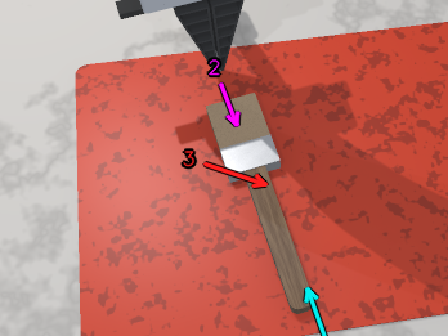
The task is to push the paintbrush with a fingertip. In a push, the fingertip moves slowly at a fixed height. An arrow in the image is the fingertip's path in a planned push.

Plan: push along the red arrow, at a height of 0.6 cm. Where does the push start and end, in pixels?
From (205, 164) to (265, 184)

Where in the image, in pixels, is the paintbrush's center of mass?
(257, 178)

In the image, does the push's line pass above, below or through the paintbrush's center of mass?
Through it

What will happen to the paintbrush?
It slides along with almost no turn.
